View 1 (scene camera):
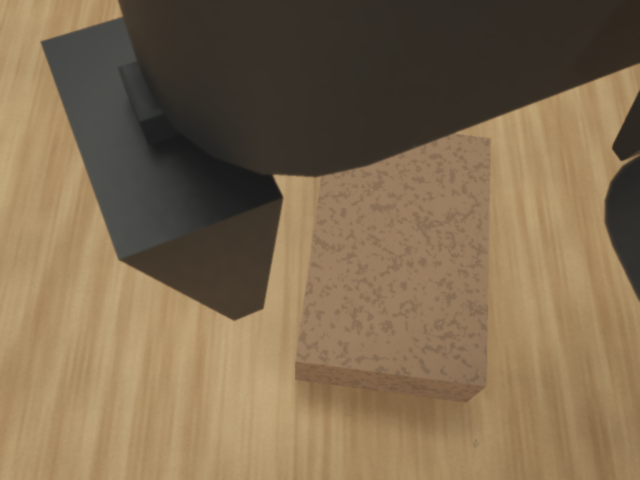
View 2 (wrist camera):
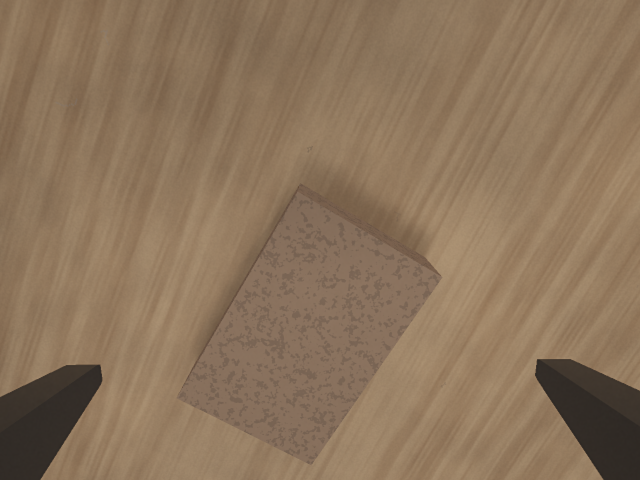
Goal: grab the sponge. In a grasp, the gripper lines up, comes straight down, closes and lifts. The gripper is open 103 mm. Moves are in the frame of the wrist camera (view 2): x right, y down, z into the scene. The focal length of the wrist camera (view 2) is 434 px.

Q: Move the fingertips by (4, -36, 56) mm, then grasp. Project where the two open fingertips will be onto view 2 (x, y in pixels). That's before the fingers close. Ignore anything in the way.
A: (190, 228) and (471, 225)

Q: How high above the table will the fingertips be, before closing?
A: 15 mm

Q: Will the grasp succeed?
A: No.

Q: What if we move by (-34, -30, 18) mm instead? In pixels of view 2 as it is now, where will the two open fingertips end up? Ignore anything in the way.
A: (11, 243) and (382, 239)

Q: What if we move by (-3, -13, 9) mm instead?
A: (107, 311) and (506, 306)

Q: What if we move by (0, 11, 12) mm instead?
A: (124, 400) and (513, 395)

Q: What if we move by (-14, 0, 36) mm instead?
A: (114, 338) and (436, 334)
